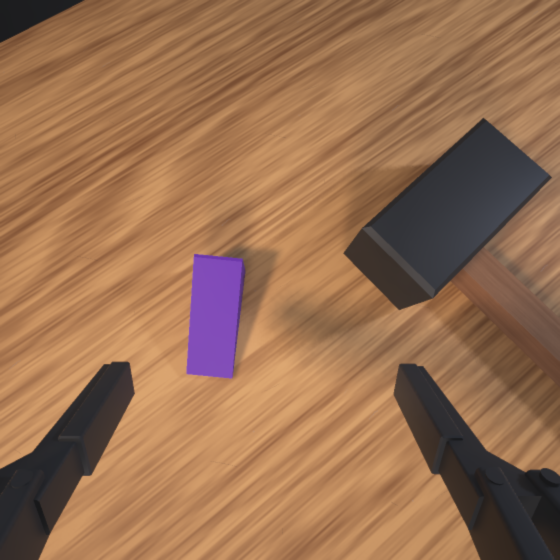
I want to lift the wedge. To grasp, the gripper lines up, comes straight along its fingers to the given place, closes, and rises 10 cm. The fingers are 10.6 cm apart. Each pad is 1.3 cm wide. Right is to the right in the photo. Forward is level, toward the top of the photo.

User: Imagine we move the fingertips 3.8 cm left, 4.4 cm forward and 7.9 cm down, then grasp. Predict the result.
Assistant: It's held firmly, and lifts cleanly.

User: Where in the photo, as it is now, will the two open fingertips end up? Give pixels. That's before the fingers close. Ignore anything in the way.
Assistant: (126, 299) and (289, 301)

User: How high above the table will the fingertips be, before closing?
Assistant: 1.1 cm
